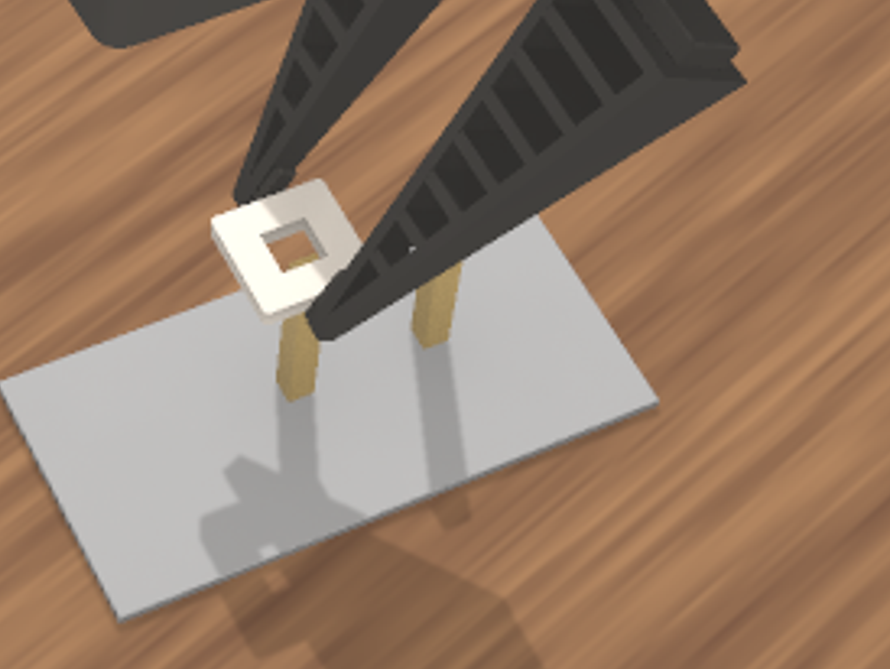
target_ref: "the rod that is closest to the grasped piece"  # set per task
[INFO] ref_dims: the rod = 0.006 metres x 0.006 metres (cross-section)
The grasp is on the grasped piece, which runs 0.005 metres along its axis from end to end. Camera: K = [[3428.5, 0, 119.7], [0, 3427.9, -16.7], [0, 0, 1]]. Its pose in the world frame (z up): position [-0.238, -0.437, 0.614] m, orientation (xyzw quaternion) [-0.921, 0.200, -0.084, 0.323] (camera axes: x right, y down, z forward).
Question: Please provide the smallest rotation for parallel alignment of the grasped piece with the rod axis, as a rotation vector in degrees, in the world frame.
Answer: [0, 0, 0]

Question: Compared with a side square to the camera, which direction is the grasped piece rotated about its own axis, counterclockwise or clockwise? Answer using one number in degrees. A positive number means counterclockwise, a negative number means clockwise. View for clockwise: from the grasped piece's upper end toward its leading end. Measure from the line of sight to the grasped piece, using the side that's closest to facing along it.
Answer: 32

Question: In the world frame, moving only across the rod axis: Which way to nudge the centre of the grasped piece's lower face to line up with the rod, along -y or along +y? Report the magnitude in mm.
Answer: 4 mm -y

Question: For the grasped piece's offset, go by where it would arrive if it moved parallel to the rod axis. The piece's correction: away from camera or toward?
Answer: Toward the camera.

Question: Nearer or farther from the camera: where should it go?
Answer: nearer

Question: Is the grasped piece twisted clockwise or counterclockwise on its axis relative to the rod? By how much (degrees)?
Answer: 0°

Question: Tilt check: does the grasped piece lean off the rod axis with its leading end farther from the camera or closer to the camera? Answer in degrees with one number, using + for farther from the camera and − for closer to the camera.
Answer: 0

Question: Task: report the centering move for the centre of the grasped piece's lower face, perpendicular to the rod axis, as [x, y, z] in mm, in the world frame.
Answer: [1.8, -3.7, 0.0]
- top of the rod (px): [308, 269]
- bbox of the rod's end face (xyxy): [288, 252, 329, 285]
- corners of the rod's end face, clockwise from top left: [288, 263], [315, 252], [329, 275], [302, 285]
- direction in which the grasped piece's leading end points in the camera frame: [-0.03, 0.63, 0.78]
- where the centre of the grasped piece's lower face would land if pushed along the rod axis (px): [292, 258]
